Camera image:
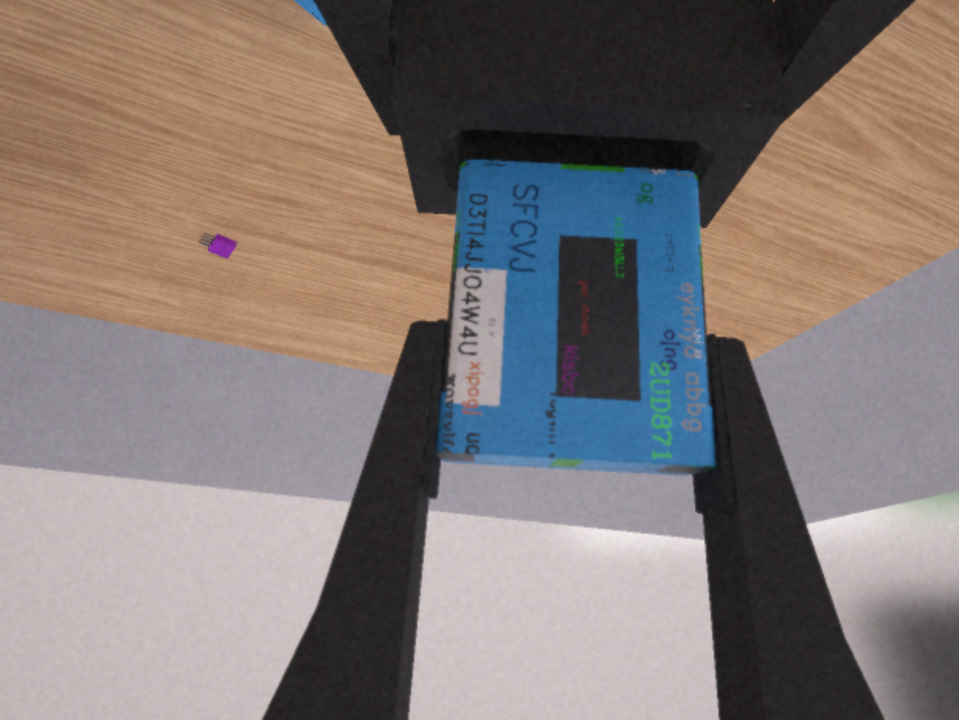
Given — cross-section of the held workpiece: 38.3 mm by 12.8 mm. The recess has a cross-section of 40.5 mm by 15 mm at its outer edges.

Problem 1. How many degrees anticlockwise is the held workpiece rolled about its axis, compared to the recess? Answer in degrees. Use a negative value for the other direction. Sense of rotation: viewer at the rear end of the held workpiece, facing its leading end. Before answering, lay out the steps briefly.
Across its leading end, its midline runs from [461, 182] to [687, 194]
Matched to the recess, that would run from [461, 182] to [687, 194]
So it's rolled about 0°
So: 0
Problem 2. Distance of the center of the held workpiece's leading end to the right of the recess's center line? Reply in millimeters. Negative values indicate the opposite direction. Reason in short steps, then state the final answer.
Leading end at [574, 188], recess at [573, 171]
Gap along the axis ≈ 3.0 mm
Pushed straight in, it lands at [574, 173]
Its miss has a component of 1.6 px to the right
Scale that way ≈ 5.93 px/mm
Offset = 1.6 / 5.93 = 0.3 mm
So: 0.3
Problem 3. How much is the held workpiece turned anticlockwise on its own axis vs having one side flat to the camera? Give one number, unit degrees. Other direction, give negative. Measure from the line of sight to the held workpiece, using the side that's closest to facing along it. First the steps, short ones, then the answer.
Across its leading end, its midline runs from [461, 182] to [687, 194]
Square to the camera, that would run from [462, 191] to [692, 184]
So it's rolled about 8° clockwise
So: -8
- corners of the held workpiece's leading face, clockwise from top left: [459, 158], [701, 170], [675, 214], [462, 203]
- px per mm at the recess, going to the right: 5.9
